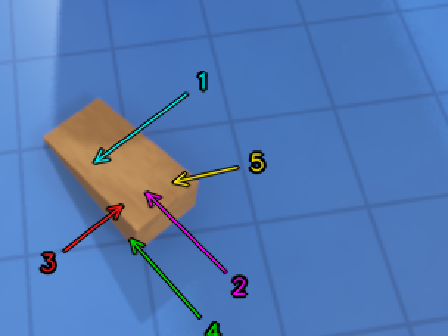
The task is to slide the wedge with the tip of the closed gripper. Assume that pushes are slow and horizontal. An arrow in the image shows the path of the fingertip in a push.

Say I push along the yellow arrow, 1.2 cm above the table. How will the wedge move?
It slides, and turns clockwise by about 10° (seen from above).

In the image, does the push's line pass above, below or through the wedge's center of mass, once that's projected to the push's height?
Below it

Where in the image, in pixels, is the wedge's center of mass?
(128, 177)

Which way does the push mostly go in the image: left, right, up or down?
left
